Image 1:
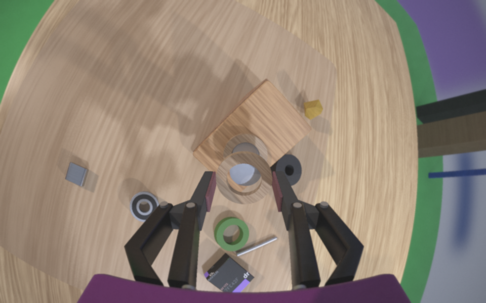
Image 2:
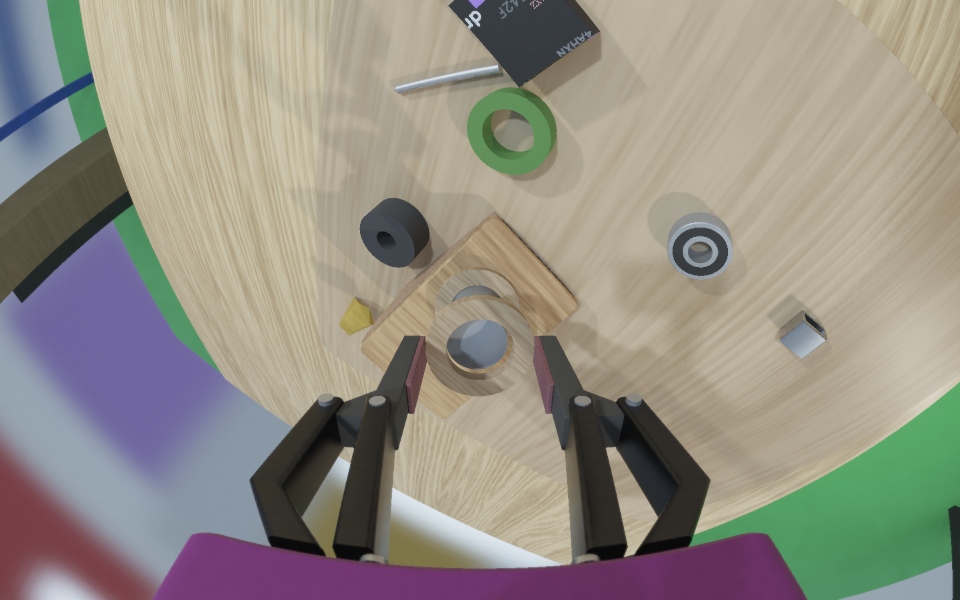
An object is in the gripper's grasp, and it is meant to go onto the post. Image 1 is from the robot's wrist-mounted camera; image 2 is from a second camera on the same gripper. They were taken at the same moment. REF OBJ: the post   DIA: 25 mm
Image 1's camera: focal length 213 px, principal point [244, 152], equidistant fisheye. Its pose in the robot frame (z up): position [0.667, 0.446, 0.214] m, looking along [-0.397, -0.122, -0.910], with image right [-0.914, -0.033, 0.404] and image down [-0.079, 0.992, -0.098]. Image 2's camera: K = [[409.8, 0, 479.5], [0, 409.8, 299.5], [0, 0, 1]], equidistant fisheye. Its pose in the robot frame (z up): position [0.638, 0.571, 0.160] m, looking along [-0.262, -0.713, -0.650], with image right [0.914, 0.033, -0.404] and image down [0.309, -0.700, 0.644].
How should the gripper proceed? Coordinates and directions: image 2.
Swing the object's back end 2.9° left, pivoting on its leading end. Move the object 1.1 mm left and 1.9 mm farther from the camera. Then push it straight on.
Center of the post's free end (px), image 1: [245, 171]
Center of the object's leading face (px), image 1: [244, 177]
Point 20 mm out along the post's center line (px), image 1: [245, 183]
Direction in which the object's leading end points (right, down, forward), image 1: [0.05, -0.31, 0.95]
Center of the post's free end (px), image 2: [476, 342]
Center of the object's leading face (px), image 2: [479, 344]
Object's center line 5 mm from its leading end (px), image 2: [480, 350]
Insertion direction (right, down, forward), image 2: [0.00, -0.33, 0.94]
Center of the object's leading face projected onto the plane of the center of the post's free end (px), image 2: [479, 338]
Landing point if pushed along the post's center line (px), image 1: [244, 174]
